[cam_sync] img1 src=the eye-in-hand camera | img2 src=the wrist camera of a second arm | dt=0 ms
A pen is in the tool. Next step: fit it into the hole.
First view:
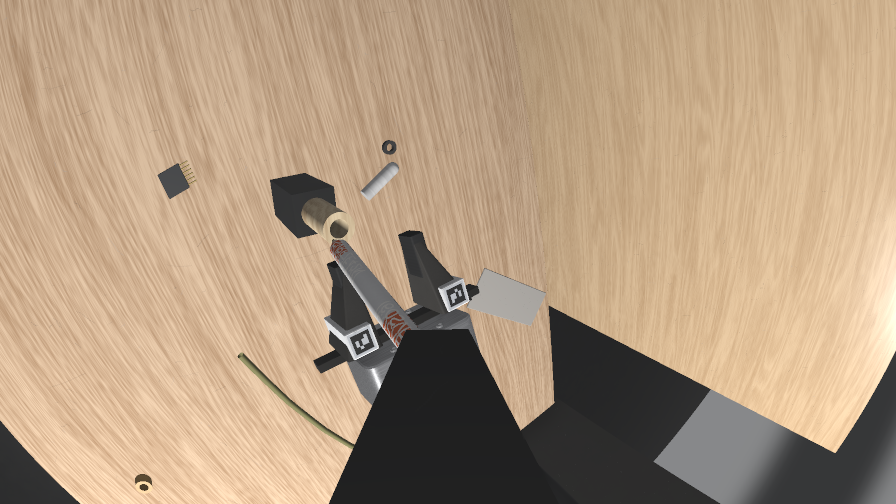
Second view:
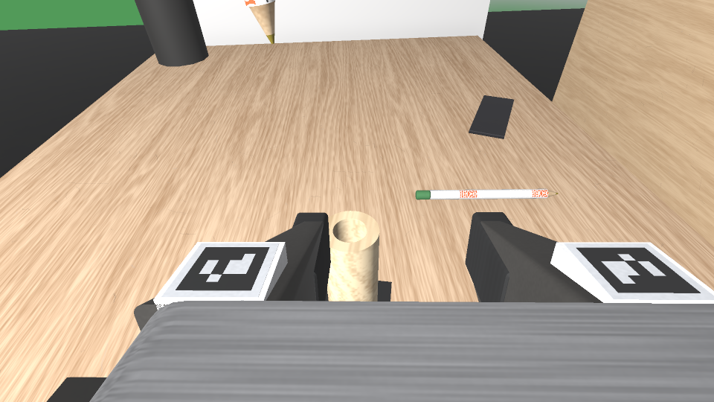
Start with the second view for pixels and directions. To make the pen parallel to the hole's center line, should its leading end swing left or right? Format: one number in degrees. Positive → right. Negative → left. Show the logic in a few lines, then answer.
Leading end at (272, 43)
10 mm back along its center line: (262, 6)
If it were straight, that would be at (266, 5)
The difference has a component of 4.1 px left
At about 3.63 px/mm, that's 4.1 / 3.63 = 1.1 mm
Its tail end leans asin(1.1 / 10) = 6° that way, so its leading end points right
So: -6

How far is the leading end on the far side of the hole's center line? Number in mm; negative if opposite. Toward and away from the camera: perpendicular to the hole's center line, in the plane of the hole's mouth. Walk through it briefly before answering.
The second view: leading end at (272, 43), hole at (350, 230)
The first view: leading end at (333, 240), hole at (339, 228)
Let g be the gap along the axis, d the offset away from the second view's camera, and s the offset to the right in the second view
s ≈ -18.4 mm
In the second view it looks 56.4 mm out along the axis: 0.72 g + 0.69 d + 0.07 s = 56.4
In the first view it looks 0.6 mm out along the axis: 0.44 g - 0.79 d + 0.42 s = 0.6
Solving: g = 58.8 mm, d = 22.2 mm
So: 22.2
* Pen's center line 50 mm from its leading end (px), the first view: (368, 287)
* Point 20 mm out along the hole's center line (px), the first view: (351, 237)
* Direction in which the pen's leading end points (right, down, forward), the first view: [-0.49, -0.37, 0.79]
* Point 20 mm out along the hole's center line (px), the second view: (348, 186)
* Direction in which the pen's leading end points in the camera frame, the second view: [0.13, 0.73, 0.67]
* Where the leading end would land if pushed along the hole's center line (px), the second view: (298, 198)
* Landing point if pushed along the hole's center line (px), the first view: (299, 212)

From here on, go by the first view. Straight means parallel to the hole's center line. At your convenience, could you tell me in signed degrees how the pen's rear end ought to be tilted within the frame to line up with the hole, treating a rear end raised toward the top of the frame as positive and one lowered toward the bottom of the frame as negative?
+4°

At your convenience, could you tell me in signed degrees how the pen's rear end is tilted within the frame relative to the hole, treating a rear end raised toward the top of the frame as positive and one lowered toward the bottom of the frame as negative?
-4°
